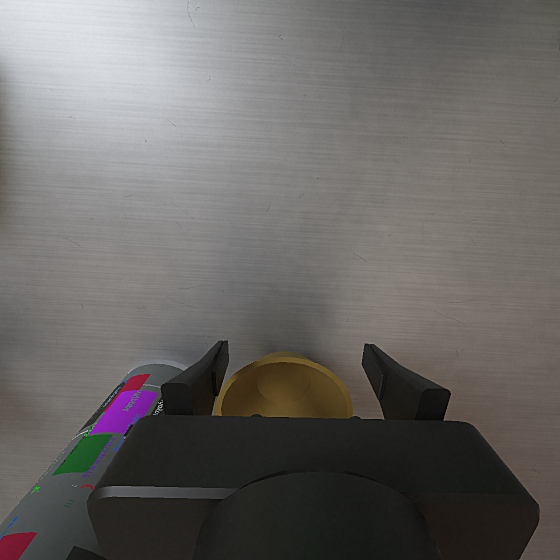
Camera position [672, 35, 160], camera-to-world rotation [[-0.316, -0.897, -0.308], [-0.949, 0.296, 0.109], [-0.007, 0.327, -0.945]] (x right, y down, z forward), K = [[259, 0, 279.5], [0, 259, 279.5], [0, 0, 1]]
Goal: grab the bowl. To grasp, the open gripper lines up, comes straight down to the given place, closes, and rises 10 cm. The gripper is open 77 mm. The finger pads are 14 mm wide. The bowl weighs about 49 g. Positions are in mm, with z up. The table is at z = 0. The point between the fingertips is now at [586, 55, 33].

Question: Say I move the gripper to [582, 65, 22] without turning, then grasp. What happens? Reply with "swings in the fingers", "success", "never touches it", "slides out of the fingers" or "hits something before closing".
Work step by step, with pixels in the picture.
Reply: Open fingertips: [220, 349] and [343, 352]
Their height above the table: 22 mm
Way in: clear.
The fingers overlap it by 11 mm from their tips.
They meet a corner or a slope.
That's too steep for friction to hold.
Answer: slides out of the fingers
